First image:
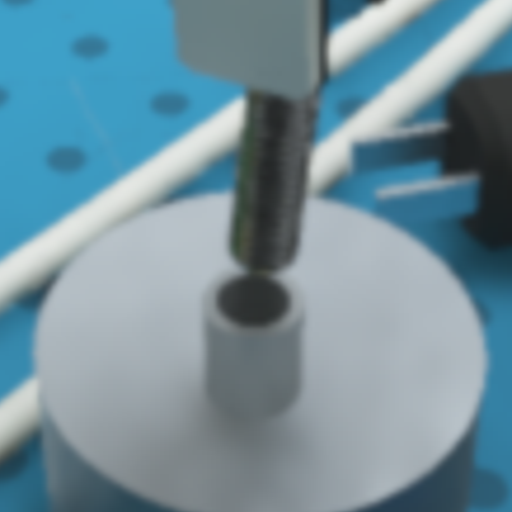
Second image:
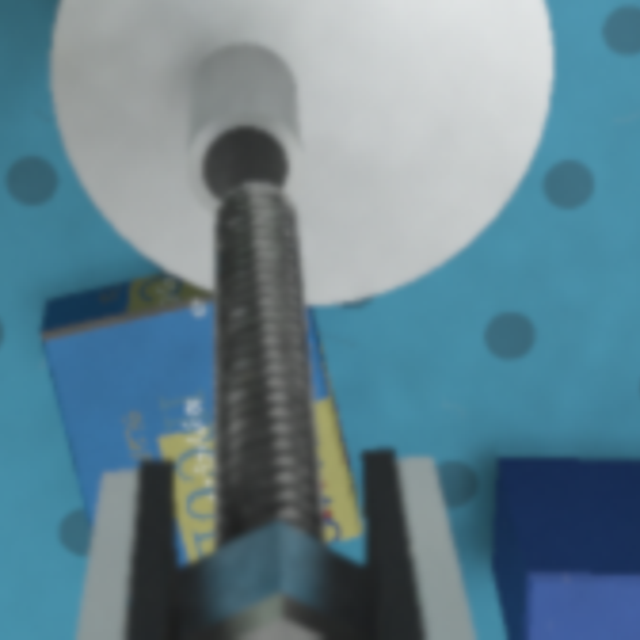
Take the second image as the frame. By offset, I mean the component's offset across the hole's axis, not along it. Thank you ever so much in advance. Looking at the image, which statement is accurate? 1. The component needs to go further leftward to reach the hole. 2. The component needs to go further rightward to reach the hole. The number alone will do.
1
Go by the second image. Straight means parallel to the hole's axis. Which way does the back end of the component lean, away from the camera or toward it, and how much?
Away from the camera, 5 degrees.
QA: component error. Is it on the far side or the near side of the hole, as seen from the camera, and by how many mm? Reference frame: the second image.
Far side, 0.6 mm
